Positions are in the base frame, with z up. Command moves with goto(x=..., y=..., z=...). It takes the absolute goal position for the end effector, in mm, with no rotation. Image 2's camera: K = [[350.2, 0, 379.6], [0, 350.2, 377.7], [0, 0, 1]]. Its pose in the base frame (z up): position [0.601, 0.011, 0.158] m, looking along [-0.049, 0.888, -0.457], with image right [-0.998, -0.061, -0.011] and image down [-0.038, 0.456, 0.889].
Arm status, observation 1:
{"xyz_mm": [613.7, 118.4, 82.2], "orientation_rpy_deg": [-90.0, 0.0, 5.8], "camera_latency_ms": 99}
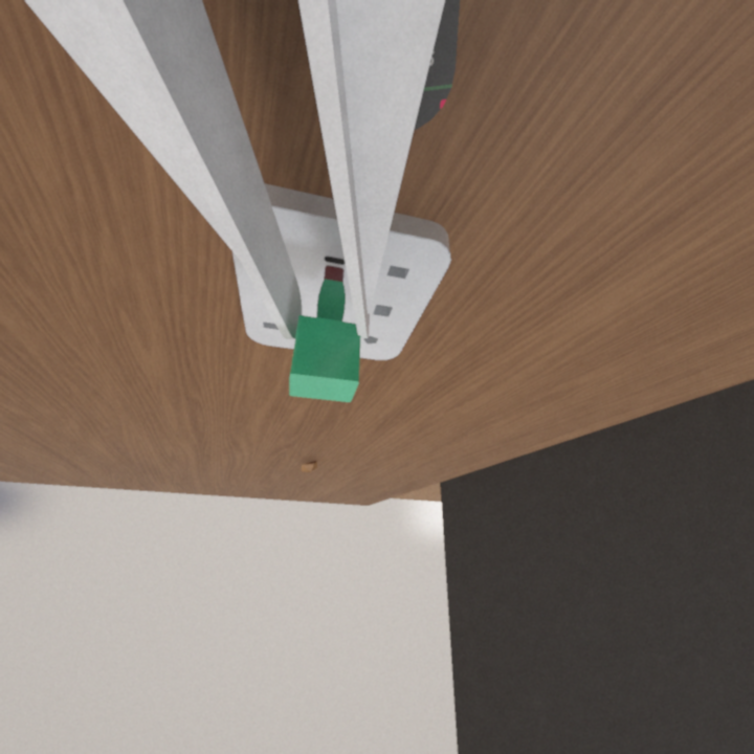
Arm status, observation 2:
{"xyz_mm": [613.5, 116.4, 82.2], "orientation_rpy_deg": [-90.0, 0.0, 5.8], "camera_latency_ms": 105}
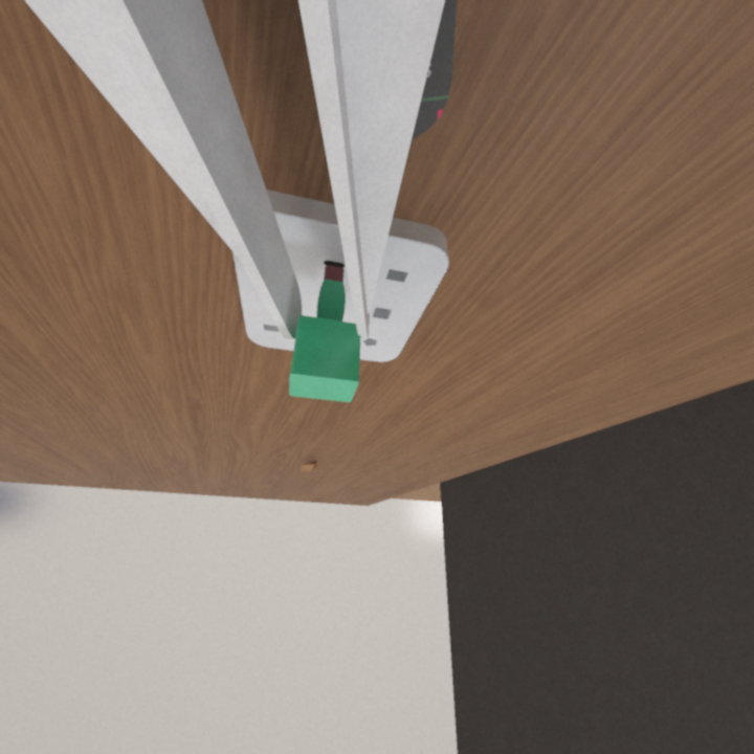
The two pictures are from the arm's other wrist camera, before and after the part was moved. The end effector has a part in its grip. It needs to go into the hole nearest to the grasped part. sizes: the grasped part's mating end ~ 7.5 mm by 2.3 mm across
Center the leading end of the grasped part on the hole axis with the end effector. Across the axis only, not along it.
goto(x=613.7, y=116.1, z=82.2)

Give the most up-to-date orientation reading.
[-90.0, 0.0, 5.8]
